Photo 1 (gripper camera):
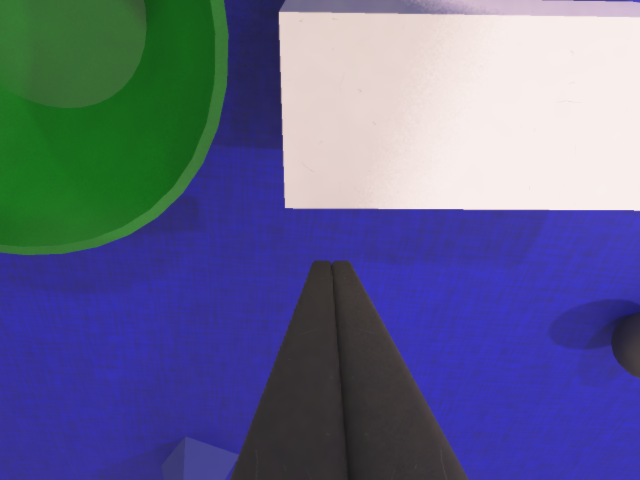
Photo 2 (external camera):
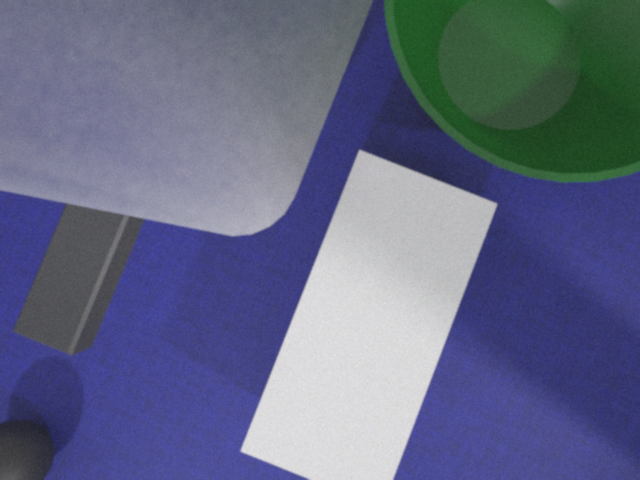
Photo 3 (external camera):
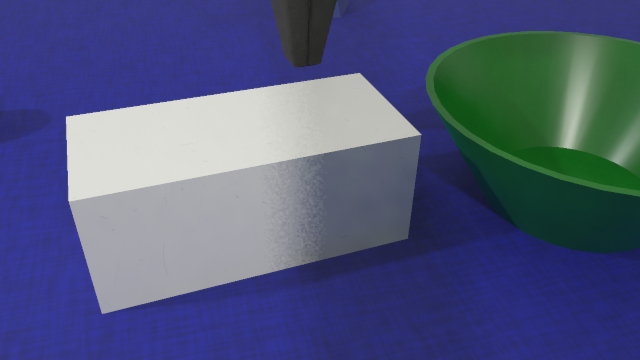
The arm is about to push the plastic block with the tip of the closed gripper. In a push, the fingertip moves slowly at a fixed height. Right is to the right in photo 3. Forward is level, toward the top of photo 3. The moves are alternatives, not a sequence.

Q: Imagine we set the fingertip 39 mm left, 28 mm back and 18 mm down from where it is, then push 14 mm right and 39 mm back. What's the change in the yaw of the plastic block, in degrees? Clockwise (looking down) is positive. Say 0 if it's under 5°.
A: 0

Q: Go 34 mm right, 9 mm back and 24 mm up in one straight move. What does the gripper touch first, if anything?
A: Nothing

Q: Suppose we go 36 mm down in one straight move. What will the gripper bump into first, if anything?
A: Nothing

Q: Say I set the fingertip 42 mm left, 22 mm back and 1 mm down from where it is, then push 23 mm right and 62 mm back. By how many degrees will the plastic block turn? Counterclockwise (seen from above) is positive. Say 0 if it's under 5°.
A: 0

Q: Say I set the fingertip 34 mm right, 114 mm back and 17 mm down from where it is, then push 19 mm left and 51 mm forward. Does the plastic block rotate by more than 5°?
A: Yes.

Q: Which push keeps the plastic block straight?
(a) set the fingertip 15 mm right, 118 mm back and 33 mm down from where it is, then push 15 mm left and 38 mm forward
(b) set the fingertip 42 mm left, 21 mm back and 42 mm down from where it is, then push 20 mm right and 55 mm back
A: (b)

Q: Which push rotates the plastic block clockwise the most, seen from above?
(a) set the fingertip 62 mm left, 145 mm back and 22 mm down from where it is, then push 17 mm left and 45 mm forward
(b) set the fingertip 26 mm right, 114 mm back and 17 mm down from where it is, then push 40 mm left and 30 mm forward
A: (a)
